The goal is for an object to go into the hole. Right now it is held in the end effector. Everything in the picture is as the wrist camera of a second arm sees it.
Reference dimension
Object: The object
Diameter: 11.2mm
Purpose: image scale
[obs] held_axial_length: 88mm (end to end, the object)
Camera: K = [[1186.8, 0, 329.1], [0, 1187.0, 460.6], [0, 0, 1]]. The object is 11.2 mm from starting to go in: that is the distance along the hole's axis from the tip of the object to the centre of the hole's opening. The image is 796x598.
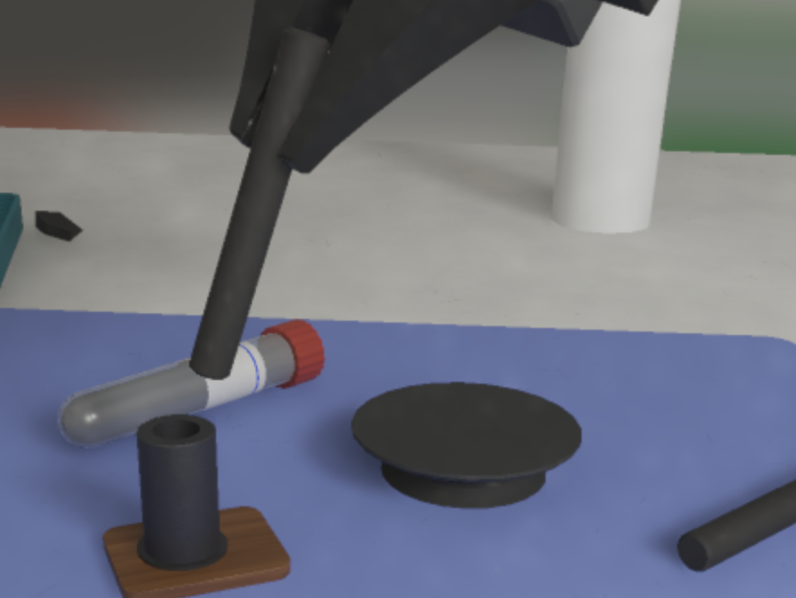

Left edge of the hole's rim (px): x=152, y=430
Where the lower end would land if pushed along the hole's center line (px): x=210, y=411
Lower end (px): x=208, y=372
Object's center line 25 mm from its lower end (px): x=234, y=283
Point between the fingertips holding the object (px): x=266, y=154
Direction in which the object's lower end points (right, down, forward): [-0.30, 0.87, 0.38]
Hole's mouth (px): x=176, y=429

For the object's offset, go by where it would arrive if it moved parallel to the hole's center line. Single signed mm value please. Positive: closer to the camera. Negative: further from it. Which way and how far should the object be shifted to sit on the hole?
10.4

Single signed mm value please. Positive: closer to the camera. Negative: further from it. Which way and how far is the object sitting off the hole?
-10.4

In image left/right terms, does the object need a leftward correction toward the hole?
Yes

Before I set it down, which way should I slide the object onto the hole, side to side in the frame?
Left

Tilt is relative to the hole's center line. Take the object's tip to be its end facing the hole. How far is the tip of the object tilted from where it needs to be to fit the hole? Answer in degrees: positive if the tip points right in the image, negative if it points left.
-18°

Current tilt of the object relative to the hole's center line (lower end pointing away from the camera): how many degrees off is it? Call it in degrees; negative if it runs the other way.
0
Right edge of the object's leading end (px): x=225, y=376
